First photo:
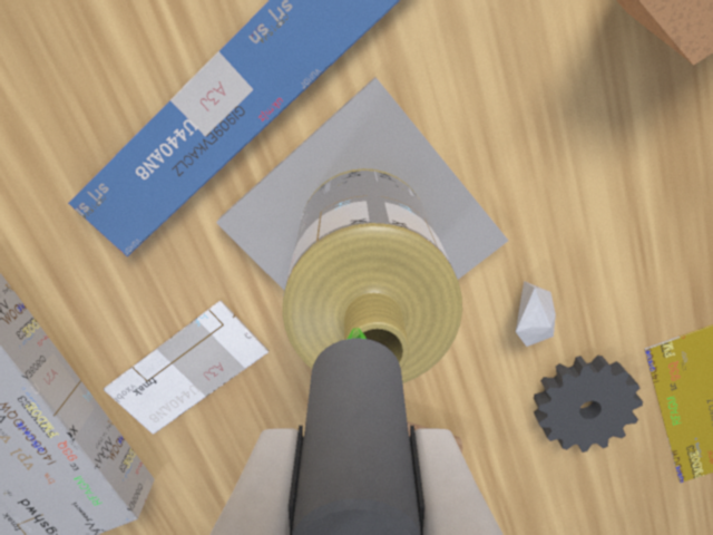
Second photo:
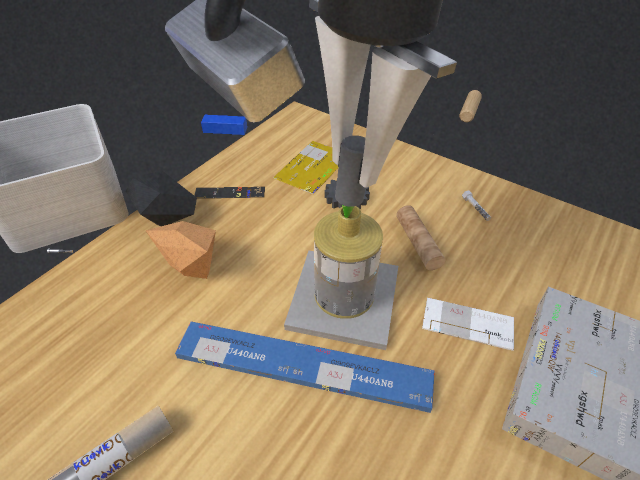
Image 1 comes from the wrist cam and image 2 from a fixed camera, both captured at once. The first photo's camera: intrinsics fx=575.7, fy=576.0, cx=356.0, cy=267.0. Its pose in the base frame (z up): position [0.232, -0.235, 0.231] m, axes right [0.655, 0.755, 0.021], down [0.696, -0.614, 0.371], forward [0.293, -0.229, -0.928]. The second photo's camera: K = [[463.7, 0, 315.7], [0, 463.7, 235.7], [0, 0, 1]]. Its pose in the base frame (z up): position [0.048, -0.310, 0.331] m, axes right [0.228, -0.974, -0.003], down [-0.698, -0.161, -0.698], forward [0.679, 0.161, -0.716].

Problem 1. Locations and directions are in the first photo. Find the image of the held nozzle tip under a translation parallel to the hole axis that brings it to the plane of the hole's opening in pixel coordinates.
[356, 325]

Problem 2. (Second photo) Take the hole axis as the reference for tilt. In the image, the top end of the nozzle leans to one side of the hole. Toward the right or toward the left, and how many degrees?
Toward the right, 4°

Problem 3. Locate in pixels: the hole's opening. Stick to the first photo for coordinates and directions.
[376, 351]

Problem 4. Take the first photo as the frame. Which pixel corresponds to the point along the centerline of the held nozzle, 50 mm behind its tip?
[356, 494]

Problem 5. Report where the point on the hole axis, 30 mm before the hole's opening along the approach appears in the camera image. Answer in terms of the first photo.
[384, 426]

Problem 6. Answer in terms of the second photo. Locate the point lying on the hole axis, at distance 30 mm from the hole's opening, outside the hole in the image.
[352, 179]

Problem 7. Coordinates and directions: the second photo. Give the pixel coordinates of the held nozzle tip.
[346, 216]

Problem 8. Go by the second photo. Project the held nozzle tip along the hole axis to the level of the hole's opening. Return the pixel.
[346, 220]

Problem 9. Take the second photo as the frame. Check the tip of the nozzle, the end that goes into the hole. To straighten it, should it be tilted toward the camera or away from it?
Away from it

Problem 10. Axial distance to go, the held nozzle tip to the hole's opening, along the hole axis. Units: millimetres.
3 mm

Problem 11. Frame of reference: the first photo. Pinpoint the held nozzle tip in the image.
[356, 331]

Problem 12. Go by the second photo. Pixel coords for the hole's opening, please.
[349, 211]

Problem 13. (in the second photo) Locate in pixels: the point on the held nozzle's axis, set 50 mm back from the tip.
[355, 157]

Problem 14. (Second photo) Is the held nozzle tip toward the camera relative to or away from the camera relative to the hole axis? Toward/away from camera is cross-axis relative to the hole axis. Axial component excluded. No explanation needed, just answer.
Toward

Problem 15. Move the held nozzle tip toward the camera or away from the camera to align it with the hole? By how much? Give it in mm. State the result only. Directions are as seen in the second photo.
Away, 9 mm
